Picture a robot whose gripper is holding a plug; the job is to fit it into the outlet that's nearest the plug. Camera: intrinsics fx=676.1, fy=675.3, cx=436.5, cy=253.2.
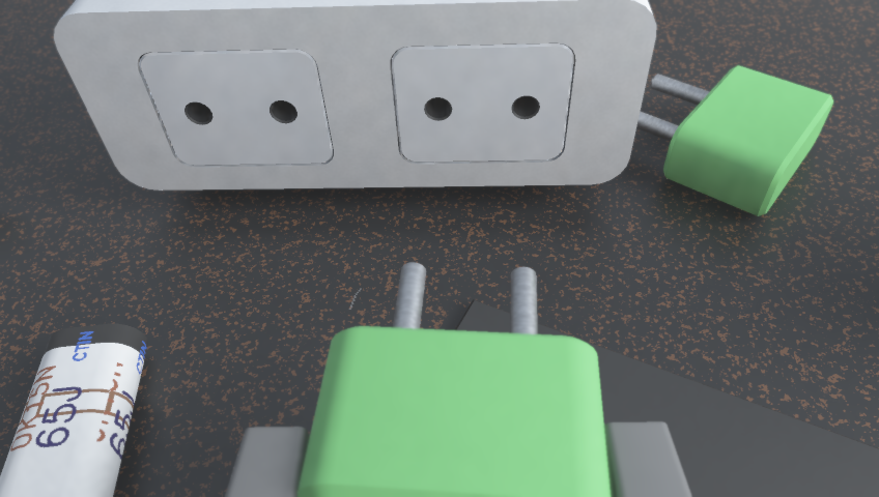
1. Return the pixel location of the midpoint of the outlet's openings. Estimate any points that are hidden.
(481, 108)
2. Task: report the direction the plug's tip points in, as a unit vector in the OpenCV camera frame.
[0.08, -0.74, 0.67]
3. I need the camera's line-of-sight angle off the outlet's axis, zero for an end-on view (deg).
35.0°
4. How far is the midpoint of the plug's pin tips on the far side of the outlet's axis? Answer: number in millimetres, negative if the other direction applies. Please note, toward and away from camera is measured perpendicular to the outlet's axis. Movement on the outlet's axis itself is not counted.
1.7
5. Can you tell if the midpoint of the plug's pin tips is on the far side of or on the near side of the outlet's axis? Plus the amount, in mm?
far side, 1.7 mm
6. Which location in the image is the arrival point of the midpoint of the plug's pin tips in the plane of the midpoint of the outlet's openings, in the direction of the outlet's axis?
(467, 115)
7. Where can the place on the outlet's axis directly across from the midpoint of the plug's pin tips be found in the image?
(487, 263)
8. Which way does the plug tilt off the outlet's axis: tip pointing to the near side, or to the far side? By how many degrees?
near side, 0.8°
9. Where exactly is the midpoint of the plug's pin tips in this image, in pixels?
(468, 270)
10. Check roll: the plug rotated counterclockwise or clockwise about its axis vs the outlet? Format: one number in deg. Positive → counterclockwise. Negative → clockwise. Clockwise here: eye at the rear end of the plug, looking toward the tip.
-0.6
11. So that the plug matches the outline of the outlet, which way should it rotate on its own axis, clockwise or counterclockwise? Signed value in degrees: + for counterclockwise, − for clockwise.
0.6
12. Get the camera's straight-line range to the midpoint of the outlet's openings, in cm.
15.1 cm
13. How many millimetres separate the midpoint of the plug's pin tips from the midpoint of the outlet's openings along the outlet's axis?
45.6 mm
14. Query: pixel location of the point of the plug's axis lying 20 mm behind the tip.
(462, 369)
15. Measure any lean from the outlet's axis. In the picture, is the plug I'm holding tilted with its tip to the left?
No
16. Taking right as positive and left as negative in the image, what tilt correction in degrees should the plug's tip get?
-3.2°
